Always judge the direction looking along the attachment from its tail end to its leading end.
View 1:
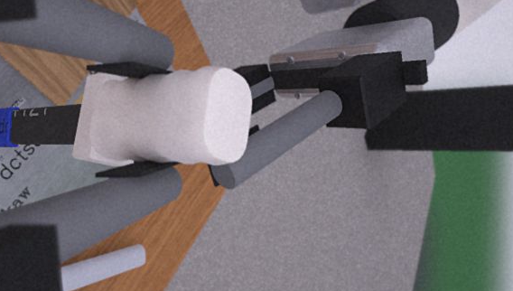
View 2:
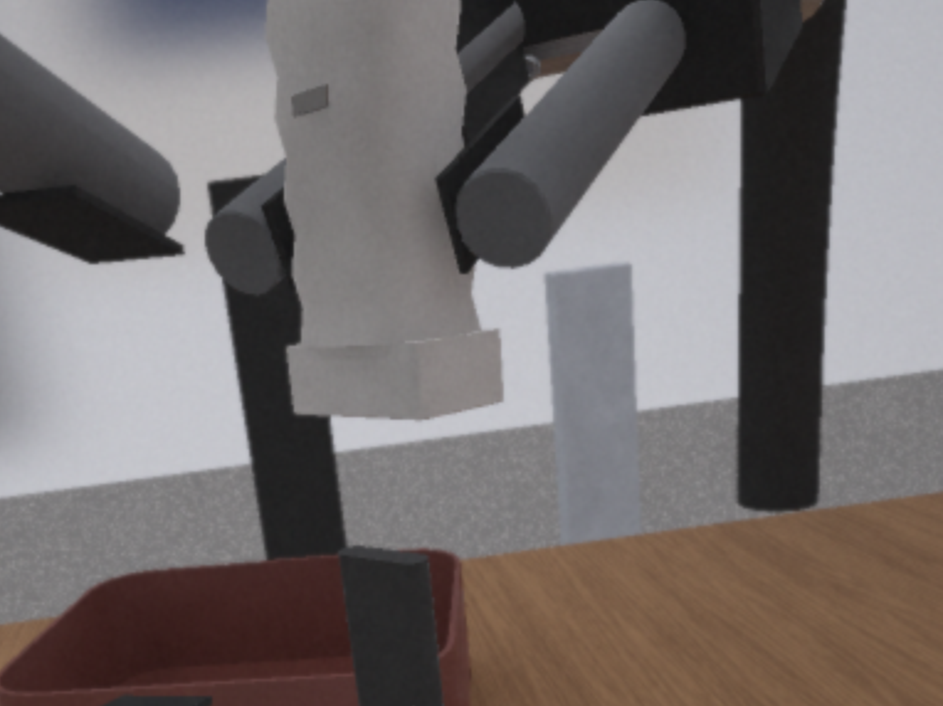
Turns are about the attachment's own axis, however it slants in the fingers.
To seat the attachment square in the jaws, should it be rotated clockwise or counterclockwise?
counterclockwise
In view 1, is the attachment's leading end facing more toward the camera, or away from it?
away
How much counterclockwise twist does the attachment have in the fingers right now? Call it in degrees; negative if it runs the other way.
-17
